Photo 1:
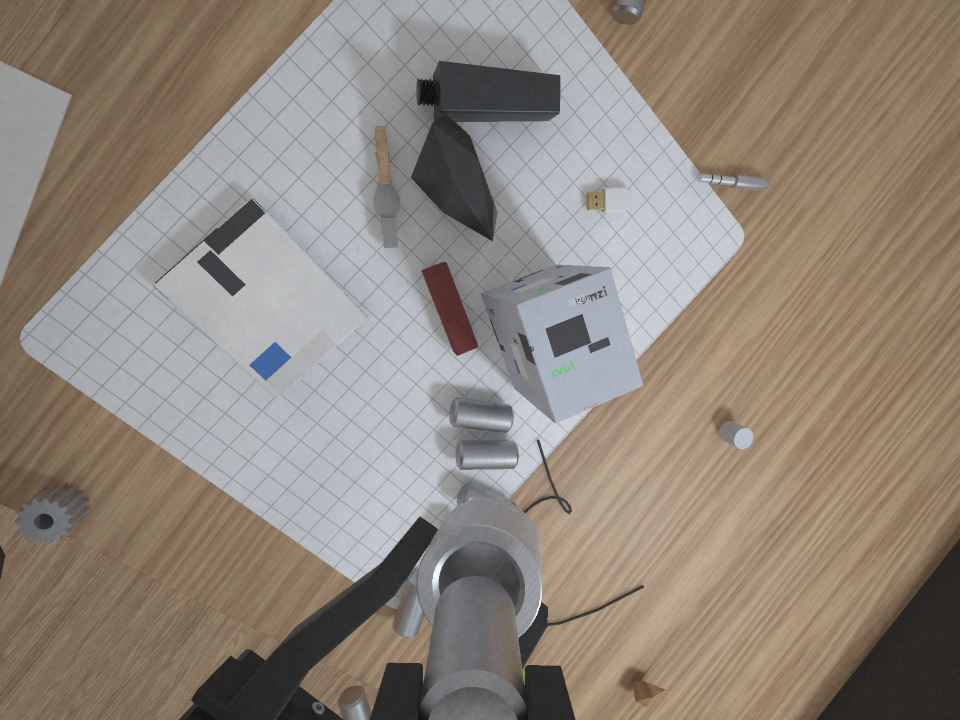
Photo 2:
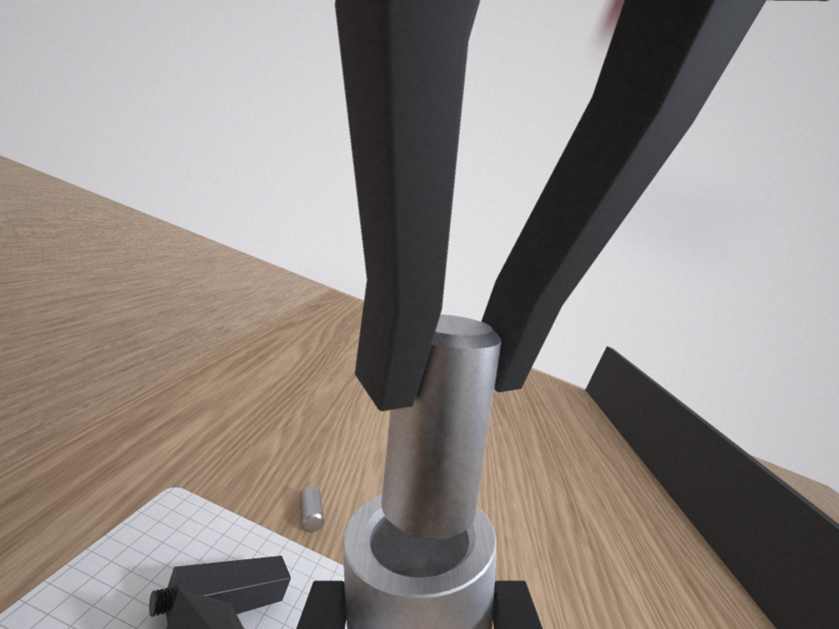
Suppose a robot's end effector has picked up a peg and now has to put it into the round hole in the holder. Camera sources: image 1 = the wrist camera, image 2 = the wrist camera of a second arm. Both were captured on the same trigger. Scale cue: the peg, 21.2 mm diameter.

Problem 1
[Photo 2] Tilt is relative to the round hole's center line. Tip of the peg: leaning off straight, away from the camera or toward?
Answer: Toward

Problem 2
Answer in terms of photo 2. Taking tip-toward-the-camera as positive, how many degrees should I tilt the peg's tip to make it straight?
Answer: -3 degrees

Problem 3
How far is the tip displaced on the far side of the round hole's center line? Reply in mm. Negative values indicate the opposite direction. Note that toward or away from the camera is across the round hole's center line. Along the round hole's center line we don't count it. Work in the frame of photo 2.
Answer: -3

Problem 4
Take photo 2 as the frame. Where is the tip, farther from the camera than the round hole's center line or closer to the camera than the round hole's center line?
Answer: closer

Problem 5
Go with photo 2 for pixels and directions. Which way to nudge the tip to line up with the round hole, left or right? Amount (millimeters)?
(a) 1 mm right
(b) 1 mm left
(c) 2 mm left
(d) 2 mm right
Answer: c

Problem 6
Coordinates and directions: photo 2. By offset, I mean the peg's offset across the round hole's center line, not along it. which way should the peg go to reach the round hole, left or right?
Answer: left
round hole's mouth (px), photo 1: (478, 587)
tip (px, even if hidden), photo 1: (474, 611)
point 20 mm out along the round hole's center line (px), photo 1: (468, 623)
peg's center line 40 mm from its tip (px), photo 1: (473, 716)
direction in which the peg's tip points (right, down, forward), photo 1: [0.00, -0.04, 1.00]
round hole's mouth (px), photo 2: (419, 532)
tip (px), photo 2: (427, 513)
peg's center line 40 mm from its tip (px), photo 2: (448, 343)
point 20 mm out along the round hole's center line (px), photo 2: (419, 456)
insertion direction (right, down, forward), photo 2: [0.00, 0.97, 0.26]
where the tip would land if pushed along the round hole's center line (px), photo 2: (427, 541)
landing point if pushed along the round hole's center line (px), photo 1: (478, 599)

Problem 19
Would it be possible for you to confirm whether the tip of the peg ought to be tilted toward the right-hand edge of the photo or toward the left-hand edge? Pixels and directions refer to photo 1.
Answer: It ought to be tilted toward the right-hand edge.
